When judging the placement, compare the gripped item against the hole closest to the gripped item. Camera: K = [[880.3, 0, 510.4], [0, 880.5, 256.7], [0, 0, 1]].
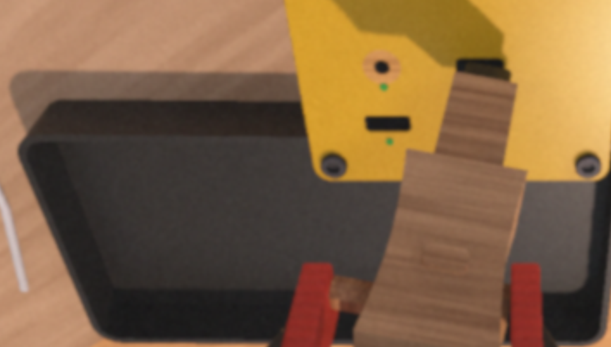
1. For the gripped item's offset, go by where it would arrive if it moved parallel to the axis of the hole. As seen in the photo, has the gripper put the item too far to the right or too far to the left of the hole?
It has put it too far to the right.
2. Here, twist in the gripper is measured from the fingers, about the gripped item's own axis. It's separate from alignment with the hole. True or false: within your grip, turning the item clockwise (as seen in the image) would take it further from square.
True
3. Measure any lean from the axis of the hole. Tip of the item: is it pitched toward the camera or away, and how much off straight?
Toward, 7.9°
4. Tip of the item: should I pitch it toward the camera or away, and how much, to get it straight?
Away, 7.9°
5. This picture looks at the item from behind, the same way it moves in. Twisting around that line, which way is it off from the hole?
Clockwise.
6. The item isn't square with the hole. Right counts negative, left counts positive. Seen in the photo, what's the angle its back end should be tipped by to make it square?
-6.2°
